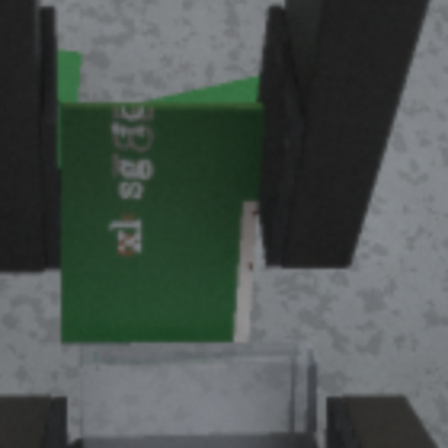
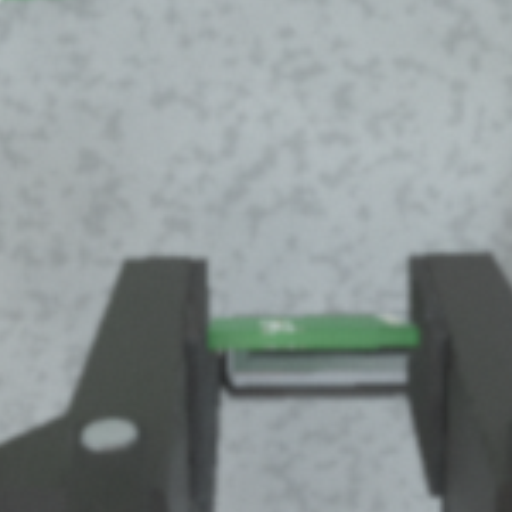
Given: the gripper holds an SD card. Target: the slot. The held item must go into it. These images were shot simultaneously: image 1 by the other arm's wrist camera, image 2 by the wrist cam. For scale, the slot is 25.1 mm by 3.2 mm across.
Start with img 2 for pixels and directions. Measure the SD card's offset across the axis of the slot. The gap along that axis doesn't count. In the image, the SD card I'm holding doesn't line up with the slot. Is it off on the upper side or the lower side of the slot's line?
upper
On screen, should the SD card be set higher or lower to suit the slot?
lower
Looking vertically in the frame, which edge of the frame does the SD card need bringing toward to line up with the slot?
The bottom edge
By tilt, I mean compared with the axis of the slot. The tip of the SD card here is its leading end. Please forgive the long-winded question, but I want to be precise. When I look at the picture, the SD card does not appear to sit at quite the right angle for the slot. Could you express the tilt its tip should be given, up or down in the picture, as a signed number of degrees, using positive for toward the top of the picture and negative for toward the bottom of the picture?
-11°
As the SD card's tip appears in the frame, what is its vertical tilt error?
Tip tilted up
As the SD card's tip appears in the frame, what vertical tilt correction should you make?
Tip tilted down
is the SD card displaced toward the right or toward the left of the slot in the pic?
toward the left
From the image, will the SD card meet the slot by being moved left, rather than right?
No
